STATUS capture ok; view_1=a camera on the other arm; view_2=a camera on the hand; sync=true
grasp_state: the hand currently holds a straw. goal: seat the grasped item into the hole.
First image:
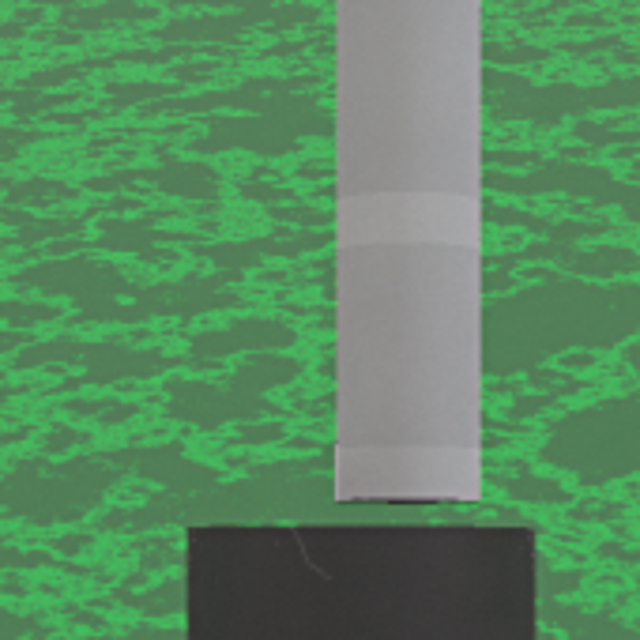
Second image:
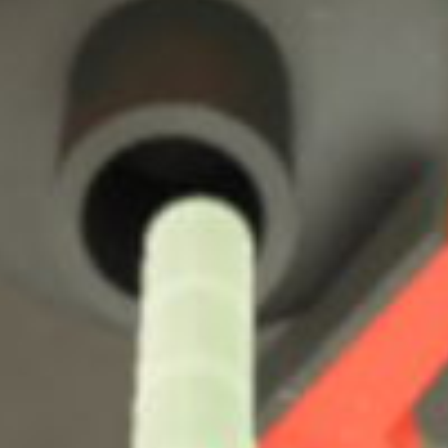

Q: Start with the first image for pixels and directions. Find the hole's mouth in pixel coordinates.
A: (361, 528)

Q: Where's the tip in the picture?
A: (407, 501)

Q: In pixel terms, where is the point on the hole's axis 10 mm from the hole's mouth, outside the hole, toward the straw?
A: (361, 368)

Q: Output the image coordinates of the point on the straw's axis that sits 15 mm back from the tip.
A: (408, 260)

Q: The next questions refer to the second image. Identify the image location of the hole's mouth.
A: (172, 221)

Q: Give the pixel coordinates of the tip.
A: (199, 247)

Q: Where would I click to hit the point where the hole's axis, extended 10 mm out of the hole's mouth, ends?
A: (170, 268)

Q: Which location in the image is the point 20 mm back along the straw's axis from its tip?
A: (196, 345)

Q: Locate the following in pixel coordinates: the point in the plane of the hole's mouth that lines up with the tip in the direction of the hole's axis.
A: (199, 240)

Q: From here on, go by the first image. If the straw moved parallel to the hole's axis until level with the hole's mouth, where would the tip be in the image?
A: (407, 528)

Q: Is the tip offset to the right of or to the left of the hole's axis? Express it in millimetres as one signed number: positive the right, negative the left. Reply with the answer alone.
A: 2.9

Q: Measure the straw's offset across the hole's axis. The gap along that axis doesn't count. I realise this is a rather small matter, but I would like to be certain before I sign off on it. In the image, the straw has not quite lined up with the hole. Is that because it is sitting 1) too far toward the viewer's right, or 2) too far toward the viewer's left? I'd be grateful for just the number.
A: 1

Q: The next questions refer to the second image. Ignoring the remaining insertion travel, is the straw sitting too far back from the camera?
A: Yes.

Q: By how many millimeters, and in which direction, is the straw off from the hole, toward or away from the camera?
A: 1.6 mm away from the camera
